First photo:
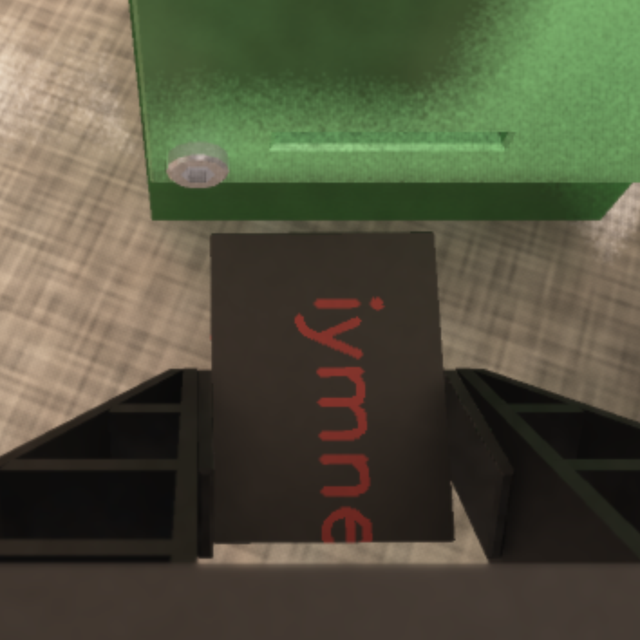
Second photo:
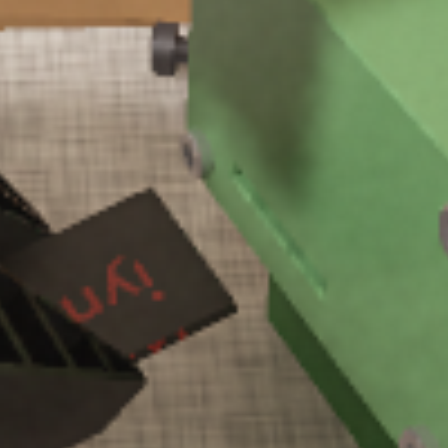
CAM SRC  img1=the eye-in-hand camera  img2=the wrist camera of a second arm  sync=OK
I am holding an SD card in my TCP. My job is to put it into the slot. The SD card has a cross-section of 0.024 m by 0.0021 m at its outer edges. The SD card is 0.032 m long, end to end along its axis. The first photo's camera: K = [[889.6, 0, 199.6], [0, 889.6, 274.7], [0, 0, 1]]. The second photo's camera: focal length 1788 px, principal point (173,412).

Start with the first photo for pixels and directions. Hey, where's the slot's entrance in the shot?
(390,141)
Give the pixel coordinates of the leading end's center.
(320,234)
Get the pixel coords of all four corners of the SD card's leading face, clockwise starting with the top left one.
(210,232), (434,231), (429,236), (209,237)
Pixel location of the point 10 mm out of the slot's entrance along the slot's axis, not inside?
(399,225)
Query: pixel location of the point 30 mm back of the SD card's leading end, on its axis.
(332,521)
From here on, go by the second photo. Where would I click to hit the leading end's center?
(193,247)
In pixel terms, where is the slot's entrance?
(276,227)
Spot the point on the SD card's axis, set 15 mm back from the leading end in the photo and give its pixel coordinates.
(90,298)
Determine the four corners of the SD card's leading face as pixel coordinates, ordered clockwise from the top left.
(151,185), (236,301), (238,312), (154,196)
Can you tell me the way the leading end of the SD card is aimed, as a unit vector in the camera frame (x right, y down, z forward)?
[0.88, -0.45, 0.15]
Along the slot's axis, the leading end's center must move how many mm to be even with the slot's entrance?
7.8 mm
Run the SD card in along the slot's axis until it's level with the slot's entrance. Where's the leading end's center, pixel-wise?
(247,230)
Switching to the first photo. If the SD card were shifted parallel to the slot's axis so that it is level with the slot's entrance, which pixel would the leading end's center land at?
(316,172)
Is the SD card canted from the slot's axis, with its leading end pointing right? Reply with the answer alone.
Yes
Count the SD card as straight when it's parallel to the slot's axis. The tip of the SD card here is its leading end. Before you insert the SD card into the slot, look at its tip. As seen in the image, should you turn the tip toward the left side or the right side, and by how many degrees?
The left side, 1.9 degrees
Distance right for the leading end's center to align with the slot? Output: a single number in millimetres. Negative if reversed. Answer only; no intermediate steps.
8.1
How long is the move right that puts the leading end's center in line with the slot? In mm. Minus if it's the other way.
8.1
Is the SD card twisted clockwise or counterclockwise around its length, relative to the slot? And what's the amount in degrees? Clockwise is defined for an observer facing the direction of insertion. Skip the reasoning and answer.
0.0°
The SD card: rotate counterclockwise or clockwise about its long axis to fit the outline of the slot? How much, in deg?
0.0°
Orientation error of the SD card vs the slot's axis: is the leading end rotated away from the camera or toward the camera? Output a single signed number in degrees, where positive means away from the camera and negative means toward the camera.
-11.7
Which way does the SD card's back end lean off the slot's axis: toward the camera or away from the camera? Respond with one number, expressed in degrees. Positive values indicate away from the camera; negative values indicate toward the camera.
11.7
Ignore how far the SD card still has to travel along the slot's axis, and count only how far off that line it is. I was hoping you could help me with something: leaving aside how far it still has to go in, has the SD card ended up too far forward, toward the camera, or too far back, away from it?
back
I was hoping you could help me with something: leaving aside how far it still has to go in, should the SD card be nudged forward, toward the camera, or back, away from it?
forward
